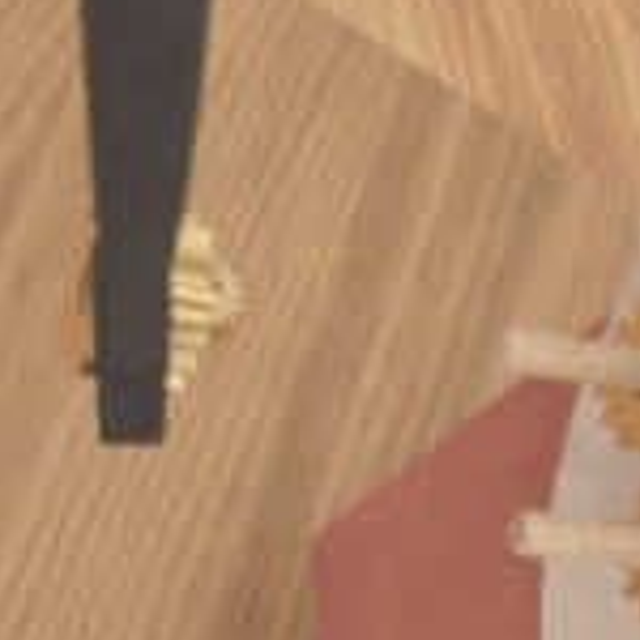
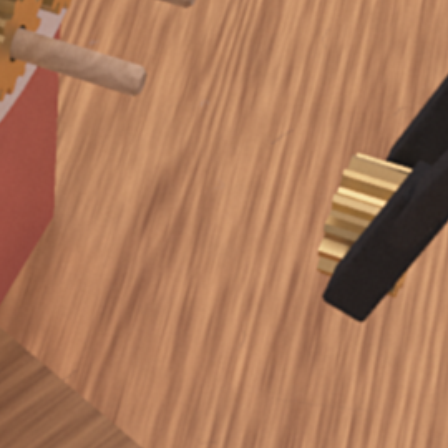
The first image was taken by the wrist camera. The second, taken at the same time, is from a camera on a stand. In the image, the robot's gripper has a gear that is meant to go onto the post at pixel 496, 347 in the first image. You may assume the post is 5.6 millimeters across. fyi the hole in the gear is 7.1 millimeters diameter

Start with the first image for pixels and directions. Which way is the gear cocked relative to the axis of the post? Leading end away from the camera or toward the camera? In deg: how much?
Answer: away, 0.4 deg

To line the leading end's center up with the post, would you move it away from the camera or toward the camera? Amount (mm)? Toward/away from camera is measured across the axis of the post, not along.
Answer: toward, 11.8 mm

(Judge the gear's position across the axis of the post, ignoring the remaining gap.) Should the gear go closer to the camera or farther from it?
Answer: Closer

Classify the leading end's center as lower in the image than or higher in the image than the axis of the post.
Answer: lower

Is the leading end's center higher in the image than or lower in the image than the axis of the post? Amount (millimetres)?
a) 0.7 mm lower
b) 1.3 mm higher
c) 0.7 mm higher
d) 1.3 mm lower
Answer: d
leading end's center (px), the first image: [185, 306]
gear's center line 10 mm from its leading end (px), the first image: [112, 294]
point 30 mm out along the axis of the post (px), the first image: [288, 312]
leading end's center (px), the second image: [338, 213]
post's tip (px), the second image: [142, 82]
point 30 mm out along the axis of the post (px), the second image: [304, 134]
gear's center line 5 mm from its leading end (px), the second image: [365, 221]
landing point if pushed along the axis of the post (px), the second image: [128, 144]
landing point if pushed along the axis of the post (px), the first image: [447, 349]
